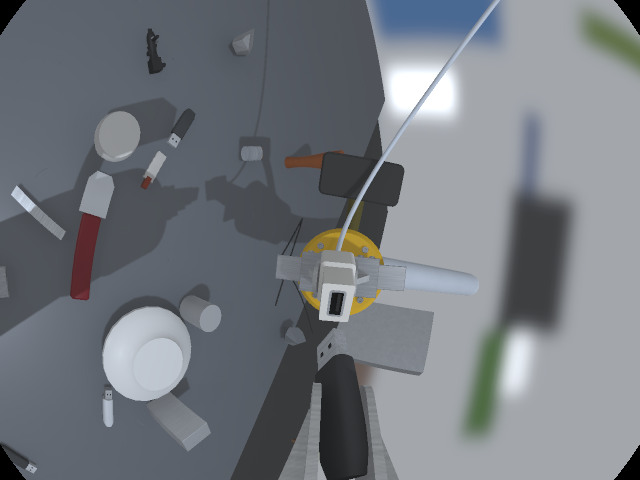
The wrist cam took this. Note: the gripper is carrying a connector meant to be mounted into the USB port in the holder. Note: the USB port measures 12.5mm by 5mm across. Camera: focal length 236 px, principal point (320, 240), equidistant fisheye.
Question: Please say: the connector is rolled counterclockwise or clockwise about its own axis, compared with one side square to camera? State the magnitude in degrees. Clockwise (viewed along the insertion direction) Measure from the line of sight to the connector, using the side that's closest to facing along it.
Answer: clockwise, 34°
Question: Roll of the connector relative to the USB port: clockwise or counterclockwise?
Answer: clockwise
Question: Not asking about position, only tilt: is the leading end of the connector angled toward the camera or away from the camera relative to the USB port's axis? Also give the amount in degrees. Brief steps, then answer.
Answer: If it were straight, the connector would be seen about 49° from end-on
It's seen about 50° from end-on
Its tail end leans 50 - 49 = 1° away from the camera, so its leading end points toward the camera
So: toward, 1°
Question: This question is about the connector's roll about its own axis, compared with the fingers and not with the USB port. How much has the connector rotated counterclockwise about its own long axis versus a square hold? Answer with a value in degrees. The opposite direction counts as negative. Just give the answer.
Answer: -24
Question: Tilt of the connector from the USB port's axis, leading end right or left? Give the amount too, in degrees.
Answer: left, 6°
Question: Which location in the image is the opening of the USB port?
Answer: (336, 304)
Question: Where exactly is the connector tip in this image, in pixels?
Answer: (330, 339)
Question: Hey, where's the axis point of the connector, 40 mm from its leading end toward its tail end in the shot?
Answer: (343, 451)
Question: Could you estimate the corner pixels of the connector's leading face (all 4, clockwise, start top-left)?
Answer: (333, 327), (344, 330), (327, 350), (316, 347)
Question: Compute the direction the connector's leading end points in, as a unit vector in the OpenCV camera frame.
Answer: [-0.06, -0.43, 0.90]
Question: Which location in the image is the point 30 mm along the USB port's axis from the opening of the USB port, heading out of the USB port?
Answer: (336, 362)
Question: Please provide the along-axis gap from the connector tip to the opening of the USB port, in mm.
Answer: 20.7 mm
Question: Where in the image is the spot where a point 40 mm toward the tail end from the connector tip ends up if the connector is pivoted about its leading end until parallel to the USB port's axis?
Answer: (327, 452)
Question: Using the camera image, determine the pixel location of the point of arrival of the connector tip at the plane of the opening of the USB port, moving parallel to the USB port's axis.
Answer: (330, 302)
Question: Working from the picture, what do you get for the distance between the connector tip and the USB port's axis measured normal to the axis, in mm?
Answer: 2.6 mm
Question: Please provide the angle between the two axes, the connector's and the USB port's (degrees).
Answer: 6°
